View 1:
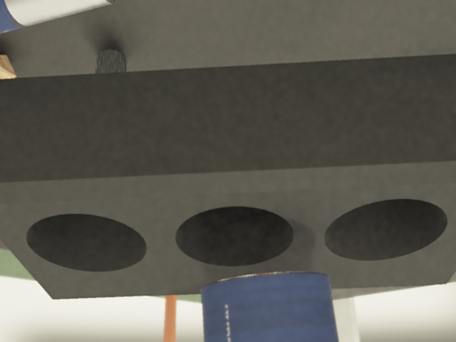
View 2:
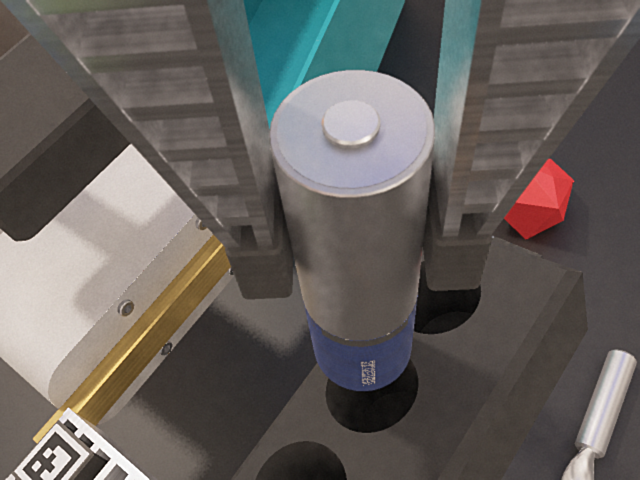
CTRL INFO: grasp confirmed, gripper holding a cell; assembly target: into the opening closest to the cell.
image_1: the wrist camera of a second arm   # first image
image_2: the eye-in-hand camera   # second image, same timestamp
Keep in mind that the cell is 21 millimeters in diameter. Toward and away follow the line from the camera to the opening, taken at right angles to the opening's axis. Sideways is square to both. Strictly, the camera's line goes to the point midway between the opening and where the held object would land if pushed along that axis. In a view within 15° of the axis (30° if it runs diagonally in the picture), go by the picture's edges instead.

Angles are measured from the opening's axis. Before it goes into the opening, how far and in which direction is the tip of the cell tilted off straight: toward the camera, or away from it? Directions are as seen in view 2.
14.3° away from the camera
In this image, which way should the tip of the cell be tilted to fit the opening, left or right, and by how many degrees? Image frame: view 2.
Right, 10.2 degrees
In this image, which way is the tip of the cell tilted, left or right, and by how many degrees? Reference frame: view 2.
Left, 10.2 degrees
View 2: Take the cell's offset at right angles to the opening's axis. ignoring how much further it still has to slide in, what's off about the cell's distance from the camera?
it's too far
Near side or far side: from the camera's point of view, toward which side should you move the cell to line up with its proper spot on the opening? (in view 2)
Near side
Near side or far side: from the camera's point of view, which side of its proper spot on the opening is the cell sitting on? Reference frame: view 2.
Far side
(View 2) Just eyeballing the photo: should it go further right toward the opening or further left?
It should go further left.
